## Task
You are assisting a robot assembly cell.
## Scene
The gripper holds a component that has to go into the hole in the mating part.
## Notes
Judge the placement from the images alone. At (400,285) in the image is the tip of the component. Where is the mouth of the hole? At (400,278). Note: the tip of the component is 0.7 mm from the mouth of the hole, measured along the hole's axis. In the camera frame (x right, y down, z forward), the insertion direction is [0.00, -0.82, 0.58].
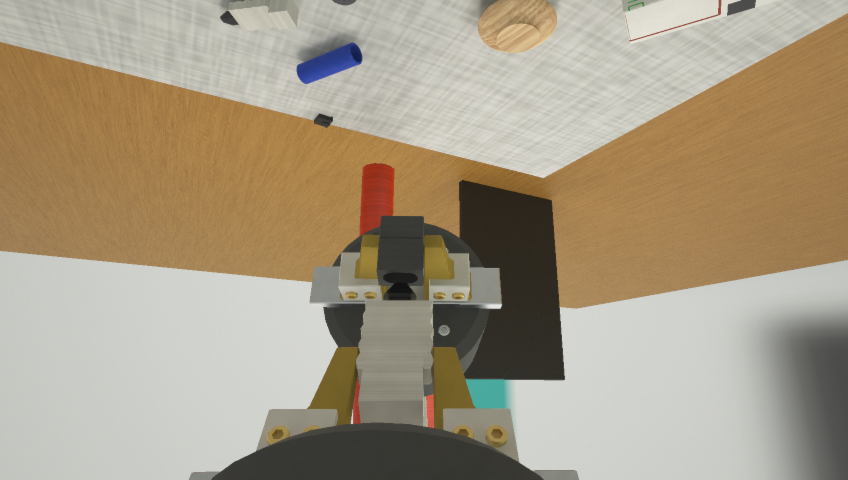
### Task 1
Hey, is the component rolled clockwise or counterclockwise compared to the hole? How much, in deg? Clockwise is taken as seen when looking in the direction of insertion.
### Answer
0.0°
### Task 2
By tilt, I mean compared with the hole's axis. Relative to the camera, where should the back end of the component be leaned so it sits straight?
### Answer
Away from the camera
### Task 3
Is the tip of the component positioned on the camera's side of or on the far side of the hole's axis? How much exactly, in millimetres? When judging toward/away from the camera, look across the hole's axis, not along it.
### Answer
Far side, 4 mm
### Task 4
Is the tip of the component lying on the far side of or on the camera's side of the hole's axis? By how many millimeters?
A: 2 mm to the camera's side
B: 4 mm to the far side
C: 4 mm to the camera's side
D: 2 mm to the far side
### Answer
B
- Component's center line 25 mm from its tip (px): (397,336)
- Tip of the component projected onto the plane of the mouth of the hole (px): (400,284)
